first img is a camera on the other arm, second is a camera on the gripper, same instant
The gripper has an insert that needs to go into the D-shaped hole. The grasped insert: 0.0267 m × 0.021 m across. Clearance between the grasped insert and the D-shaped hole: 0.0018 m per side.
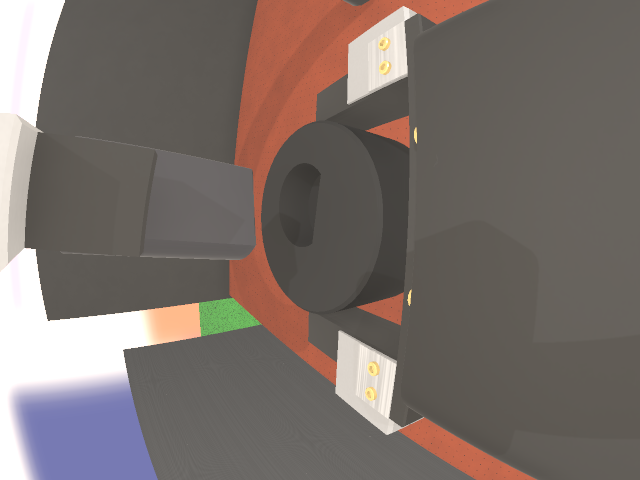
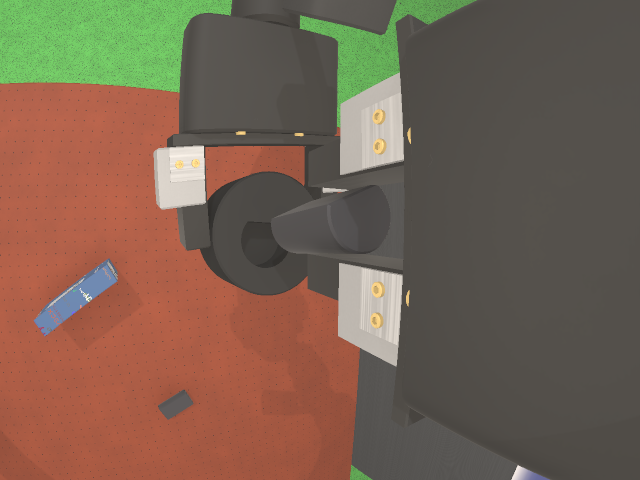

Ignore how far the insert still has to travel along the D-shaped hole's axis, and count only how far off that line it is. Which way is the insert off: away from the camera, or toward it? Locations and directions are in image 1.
toward

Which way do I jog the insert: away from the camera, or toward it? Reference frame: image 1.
away

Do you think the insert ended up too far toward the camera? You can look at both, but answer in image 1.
Yes

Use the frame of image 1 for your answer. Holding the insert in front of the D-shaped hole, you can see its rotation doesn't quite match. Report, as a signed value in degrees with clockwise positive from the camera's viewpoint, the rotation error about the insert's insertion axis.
-26 degrees

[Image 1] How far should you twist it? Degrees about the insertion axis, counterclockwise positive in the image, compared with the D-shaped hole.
-26

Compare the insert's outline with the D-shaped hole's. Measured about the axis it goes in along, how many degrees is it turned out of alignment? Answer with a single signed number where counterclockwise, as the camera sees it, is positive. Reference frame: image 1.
+26 degrees

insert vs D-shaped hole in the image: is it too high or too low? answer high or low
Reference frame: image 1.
low

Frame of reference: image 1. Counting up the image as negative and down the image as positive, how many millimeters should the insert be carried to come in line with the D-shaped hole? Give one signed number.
-3 mm

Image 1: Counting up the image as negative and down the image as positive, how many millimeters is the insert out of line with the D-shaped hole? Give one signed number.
+3 mm

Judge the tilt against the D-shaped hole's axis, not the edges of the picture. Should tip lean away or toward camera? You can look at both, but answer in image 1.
toward

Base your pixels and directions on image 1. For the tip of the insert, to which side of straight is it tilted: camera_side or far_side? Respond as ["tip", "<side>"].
["tip", "far_side"]

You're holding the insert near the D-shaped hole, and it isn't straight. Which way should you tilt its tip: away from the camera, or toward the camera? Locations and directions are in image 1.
toward

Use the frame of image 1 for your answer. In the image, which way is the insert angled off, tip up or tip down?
Tip down

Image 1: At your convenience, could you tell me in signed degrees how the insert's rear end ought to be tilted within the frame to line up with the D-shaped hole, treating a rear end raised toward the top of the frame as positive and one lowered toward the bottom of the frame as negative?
-6°
